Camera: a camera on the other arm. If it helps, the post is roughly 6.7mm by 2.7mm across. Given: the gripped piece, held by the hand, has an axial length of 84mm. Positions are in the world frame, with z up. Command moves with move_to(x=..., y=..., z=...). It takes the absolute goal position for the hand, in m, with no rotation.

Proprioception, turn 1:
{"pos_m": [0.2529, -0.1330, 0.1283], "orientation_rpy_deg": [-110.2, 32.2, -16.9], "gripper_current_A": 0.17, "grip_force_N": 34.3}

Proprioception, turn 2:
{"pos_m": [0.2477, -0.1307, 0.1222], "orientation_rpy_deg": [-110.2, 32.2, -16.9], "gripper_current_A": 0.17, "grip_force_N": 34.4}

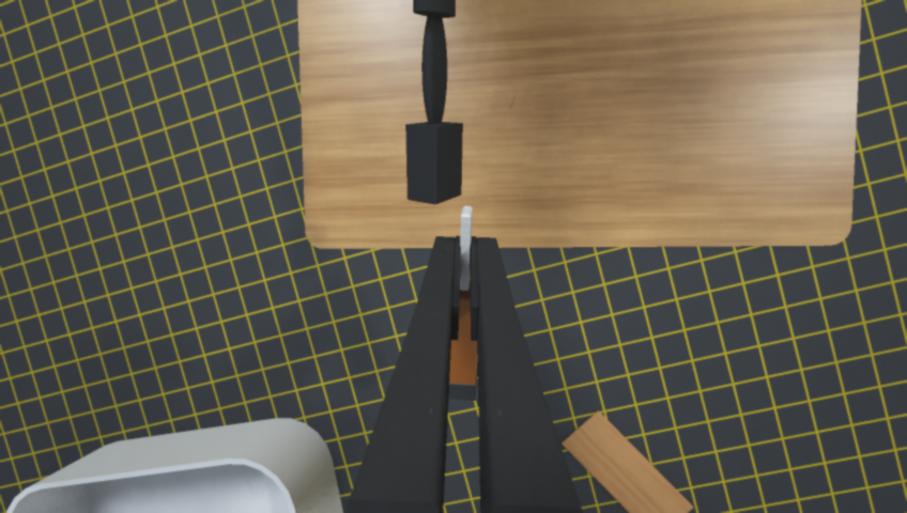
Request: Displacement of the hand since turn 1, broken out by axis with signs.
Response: [-0.0052, 0.0023, -0.0061]
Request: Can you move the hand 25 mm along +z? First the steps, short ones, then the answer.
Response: Now at [0.2477, -0.1307, 0.1222]
Move by [0.0000, 0.0000, 0.0250]
x: 0.2477 + 0.0000 = 0.2477
y: -0.1307 + 0.0000 = -0.1307
z: 0.1222 + 0.0250 = 0.1472
Answer: move_to(x=0.2477, y=-0.1307, z=0.1472)
